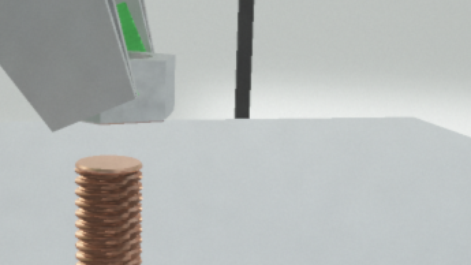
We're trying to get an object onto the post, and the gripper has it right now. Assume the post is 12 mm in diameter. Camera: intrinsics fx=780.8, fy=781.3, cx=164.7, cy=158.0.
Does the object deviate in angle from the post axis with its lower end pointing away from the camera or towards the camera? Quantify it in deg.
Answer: 0 deg
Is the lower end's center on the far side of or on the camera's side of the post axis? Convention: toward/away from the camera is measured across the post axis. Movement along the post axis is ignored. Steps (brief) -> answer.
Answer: Lower end at (115, 114), post at (108, 161)
Gap along the axis ≈ 7.5 mm
Pushed straight on, it lands at (115, 156)
Its miss has a component of 5.2 px away from the camera
Scale that way ≈ 1.27 px/mm
Offset = 5.2 / 1.27 = 4.1 mm
So: far side
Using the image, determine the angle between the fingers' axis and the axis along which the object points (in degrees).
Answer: 24
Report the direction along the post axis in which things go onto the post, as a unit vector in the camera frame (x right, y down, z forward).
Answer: [-0.02, 0.98, 0.22]
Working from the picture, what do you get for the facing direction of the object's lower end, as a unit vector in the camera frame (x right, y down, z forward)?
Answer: [-0.02, 0.98, 0.22]
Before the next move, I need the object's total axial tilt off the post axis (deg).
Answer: 0
